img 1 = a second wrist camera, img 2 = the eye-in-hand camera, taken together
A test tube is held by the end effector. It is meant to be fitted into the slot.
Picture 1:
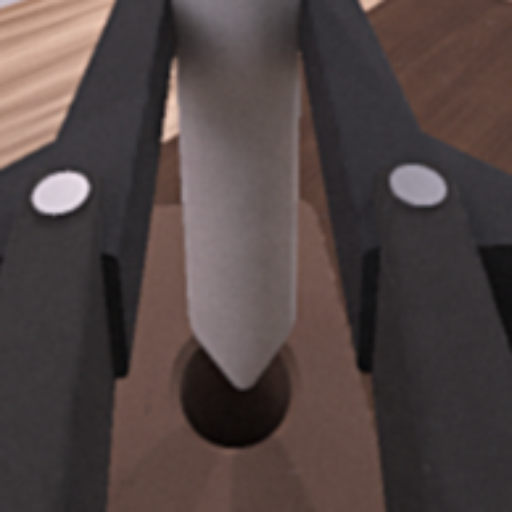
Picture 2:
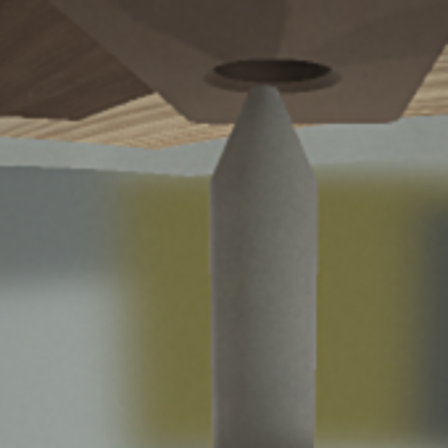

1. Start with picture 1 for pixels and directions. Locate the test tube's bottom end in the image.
(243,375)

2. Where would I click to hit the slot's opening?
(235,379)

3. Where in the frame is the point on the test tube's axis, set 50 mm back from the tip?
(239,170)

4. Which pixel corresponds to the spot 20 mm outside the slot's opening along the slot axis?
(233,305)

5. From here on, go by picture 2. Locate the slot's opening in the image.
(272,77)

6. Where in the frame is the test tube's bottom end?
(263,89)

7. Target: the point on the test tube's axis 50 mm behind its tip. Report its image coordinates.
(263,349)

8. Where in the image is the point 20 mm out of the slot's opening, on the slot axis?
(272,179)

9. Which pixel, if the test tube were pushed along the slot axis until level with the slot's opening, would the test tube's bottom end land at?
(263,76)

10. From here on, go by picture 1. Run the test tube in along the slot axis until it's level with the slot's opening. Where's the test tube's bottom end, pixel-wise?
(243,383)

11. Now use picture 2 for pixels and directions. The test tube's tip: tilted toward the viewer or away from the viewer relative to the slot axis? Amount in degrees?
0.0 degrees

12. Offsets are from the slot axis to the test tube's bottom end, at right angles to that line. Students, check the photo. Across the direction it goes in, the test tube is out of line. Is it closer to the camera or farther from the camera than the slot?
Closer

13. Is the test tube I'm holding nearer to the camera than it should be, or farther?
It's nearer than it should be.

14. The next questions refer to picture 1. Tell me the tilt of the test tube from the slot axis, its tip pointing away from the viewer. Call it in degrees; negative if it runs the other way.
0.0

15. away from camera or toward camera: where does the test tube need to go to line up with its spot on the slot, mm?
away from camera, 0.8 mm
